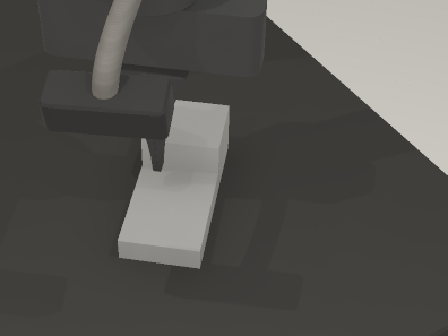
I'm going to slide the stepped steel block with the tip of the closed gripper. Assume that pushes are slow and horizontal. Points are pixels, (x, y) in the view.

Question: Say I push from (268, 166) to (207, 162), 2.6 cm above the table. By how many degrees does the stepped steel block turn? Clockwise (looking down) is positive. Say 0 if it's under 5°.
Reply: 0
